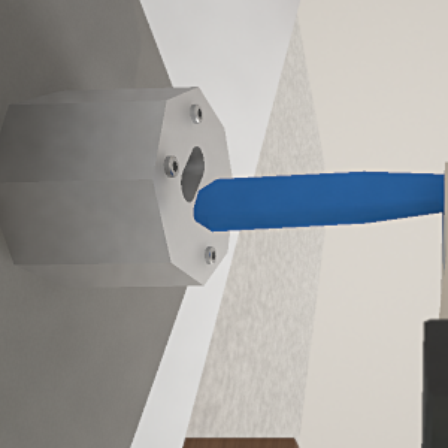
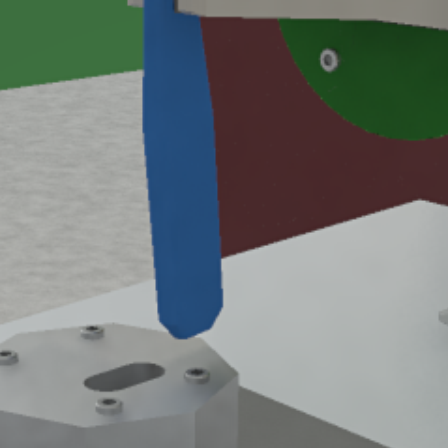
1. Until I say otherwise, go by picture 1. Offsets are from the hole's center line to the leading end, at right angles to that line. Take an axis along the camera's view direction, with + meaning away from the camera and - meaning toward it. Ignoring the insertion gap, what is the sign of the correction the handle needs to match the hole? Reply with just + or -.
+
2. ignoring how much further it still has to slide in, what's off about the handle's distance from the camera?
it's too close
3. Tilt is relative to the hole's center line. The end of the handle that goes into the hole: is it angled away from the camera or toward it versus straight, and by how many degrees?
Toward the camera, 4°
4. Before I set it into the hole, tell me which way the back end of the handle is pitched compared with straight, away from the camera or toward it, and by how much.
Away from the camera by 4°
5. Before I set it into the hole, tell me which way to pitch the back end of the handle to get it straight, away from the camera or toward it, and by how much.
Toward the camera by 4°
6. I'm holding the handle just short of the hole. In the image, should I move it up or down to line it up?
up
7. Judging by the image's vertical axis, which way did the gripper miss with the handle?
Down
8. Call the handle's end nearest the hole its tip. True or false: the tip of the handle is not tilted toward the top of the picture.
True
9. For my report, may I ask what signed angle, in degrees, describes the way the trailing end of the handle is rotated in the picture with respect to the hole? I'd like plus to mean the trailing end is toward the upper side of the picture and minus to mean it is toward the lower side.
+2°
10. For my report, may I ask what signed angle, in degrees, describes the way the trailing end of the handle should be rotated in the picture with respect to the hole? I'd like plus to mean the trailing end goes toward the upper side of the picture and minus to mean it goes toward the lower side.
-2°
